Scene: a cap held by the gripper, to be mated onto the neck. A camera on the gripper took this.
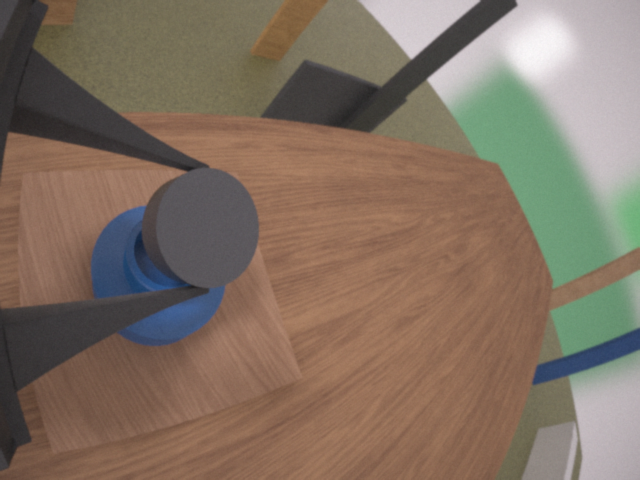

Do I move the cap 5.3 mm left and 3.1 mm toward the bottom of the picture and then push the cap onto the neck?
Not yet. Tilt the cap's tail end 16° left and 19° toward the top of the picture, pivoting on its lower end. Then make that move, and guide it straight on.
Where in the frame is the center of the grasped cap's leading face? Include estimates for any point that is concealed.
(192, 229)
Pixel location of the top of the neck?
(169, 251)
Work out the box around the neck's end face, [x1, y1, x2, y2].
[127, 214, 208, 293]
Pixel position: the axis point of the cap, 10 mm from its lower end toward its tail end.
(202, 228)
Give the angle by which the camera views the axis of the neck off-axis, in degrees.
26
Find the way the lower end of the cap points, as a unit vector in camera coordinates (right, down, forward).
[-0.74, 0.02, 0.67]
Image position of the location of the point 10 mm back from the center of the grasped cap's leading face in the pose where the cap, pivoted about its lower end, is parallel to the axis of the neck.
(198, 219)
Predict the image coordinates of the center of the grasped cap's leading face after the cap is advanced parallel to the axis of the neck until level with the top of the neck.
(180, 249)
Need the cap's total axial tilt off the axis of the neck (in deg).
25
